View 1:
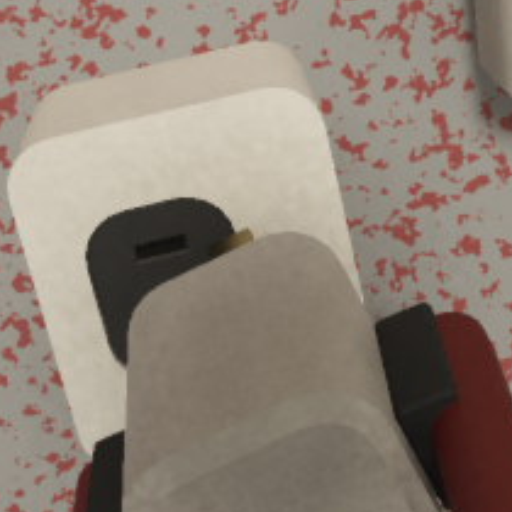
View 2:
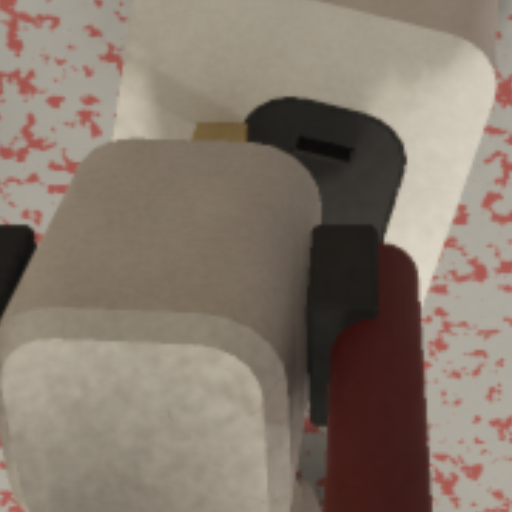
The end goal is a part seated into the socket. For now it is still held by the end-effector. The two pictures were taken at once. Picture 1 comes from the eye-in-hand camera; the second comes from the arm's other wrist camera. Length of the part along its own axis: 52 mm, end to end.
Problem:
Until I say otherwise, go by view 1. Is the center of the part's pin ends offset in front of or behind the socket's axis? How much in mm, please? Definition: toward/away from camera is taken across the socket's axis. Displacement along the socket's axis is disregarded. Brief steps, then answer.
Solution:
View 1: tip at x=250, y=275, socket at x=171, y=289
View 2: tip at x=226, y=170, socket at x=313, y=190
Let g be the gap along the axis, d the offset away from view 1's camera, and s the offset to the right in view 1
s ≈ 11.1 mm
In view 1 it looks -1.9 mm out along the axis: 0.45 g + 0.89 d - 0.07 s = -1.9
In view 2 it looks -0.3 mm out along the axis: 0.59 g - 0.79 d - 0.18 s = -0.3
Solving: g = 0.7 mm, d = -1.6 mm
Final answer: in front, 1.6 mm
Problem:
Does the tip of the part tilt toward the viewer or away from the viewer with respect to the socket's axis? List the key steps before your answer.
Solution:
Tip at x=250, y=275
30 mm back along its center line: x=271, y=410
If it were straight, that would be at x=266, y=393
The difference has a component of 17.7 px away from the viewer
At about 7.79 px/mm, that's 17.7 / 7.79 = 2.3 mm
Its rear end leans asin(2.3 / 30) = 4° that way, so its tip points toward the viewer
Final answer: toward
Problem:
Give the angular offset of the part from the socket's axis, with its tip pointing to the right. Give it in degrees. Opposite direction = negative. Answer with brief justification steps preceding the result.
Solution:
Tip at x=250, y=275
30 mm back along its center line: x=271, y=410
If it were straight, that would be at x=266, y=393
The difference has a component of 4.5 px to the right
At about 8.68 px/mm, that's 4.5 / 8.68 = 0.5 mm
Its rear end leans asin(0.5 / 30) = 1° that way, so its tip points to the left
Final answer: -1
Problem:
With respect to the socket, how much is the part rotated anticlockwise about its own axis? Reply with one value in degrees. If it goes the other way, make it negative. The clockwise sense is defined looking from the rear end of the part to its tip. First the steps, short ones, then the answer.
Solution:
Across its tip, its midline runs from x=230, y=285 to x=270, y=265
Matched to the socket, that would run from x=228, y=280 to x=271, y=270
So it's rolled about 14° anticlockwise
Final answer: 14
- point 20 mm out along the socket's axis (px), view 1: x=170, y=364
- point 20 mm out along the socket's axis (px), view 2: x=292, y=289
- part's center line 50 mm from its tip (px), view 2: x=143, y=435
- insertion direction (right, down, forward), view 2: [0.08, -0.60, 0.79]
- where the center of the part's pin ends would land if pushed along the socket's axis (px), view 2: x=227, y=167
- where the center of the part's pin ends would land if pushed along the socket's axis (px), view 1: x=249, y=273
